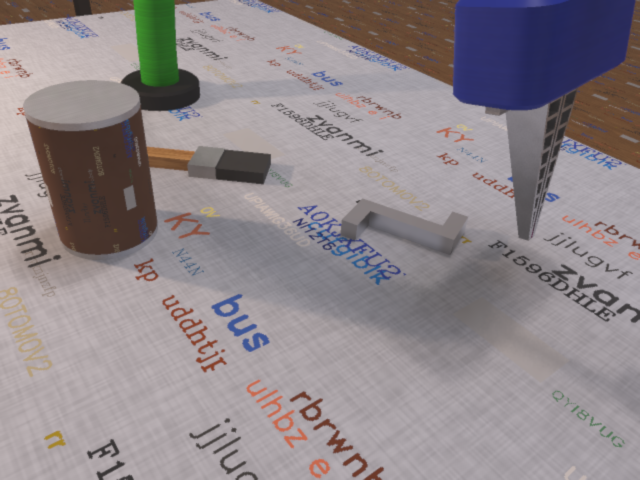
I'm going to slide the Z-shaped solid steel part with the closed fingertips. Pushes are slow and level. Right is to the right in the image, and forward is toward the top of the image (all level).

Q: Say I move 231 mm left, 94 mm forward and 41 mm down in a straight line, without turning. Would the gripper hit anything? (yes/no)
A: yes
